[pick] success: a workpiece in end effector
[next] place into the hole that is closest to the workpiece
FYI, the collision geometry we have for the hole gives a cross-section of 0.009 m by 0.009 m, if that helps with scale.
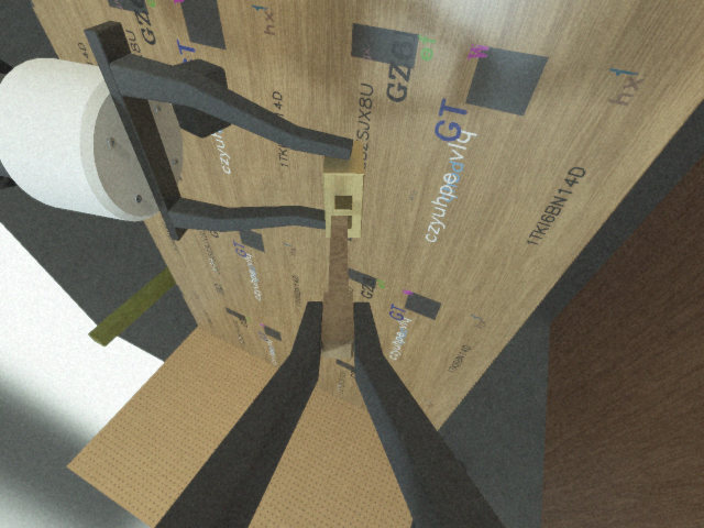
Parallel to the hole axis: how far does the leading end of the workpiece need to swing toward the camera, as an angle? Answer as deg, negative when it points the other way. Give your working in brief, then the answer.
Leading end at [339, 221]
50 mm back along its center line: [338, 298]
If it were straight, that would be at [337, 303]
The difference has a component of 4.5 px toward the camera
At about 1.5 px/mm, that's 4.5 / 1.5 = 3.0 mm
Its tail end leans asin(3.0 / 50) = 3° that way, so its leading end points away from the camera
Answer: +3
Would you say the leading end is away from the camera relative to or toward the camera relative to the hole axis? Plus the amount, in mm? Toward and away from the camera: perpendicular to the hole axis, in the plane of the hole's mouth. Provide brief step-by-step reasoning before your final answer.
Leading end at [339, 221], hole at [343, 203]
Gap along the axis ≈ 10.6 mm
Pushed straight in, it lands at [339, 208]
Its miss has a component of 5.2 px away from the camera
Scale that way ≈ 1.55 px/mm
Offset = 5.2 / 1.55 = 3.4 mm
Answer: away, 3.4 mm
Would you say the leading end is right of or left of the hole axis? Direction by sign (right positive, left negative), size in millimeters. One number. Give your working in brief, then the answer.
Leading end at [339, 221], hole at [343, 203]
Gap along the axis ≈ 10.6 mm
Pushed straight in, it lands at [339, 208]
Its miss has a component of 3.9 px left
Scale that way ≈ 1.93 px/mm
Offset = 3.9 / 1.93 = 2.0 mm
Answer: -2.0
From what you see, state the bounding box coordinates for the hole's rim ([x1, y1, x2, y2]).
[334, 196, 352, 210]
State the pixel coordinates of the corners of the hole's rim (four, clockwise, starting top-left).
[334, 196], [352, 196], [352, 210], [335, 210]
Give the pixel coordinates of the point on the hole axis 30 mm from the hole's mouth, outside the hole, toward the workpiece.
[343, 243]
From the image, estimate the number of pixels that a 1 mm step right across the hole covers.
1.9
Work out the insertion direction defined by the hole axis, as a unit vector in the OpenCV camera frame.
[-0.01, -0.74, 0.68]
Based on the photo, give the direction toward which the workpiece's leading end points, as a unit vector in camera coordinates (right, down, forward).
[-0.02, -0.70, 0.72]
